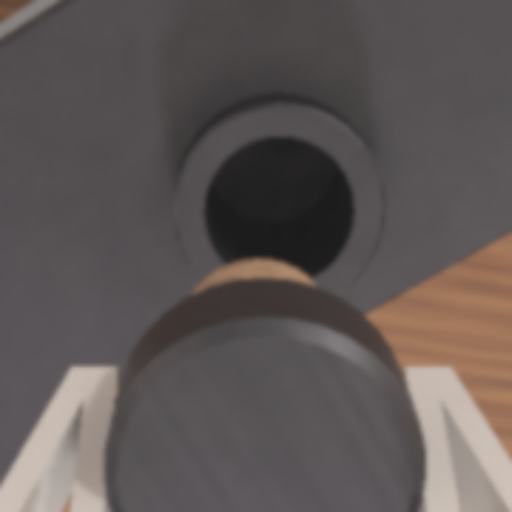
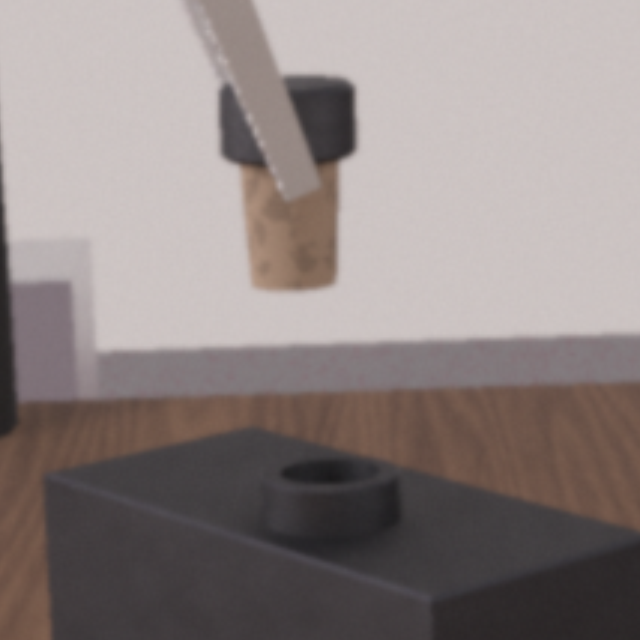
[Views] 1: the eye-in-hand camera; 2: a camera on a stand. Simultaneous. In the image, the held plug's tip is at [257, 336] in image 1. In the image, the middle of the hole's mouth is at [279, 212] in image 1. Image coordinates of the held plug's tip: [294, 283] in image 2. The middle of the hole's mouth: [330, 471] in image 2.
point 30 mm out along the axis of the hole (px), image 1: [290, 286]
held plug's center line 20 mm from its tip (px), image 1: [261, 413]
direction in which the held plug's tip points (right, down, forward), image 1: [0.00, -0.39, 0.92]
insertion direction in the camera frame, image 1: [0.00, -0.39, 0.92]
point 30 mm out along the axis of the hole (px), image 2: [323, 290]
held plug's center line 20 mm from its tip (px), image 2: [289, 161]
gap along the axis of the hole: 30.9 mm
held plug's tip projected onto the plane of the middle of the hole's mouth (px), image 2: [301, 469]
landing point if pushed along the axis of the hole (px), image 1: [252, 251]
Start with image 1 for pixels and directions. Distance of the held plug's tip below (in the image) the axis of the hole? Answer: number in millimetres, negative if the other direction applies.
4.3
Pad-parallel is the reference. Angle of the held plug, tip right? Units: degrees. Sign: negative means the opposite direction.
0
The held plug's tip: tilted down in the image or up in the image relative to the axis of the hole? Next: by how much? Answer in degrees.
0 deg
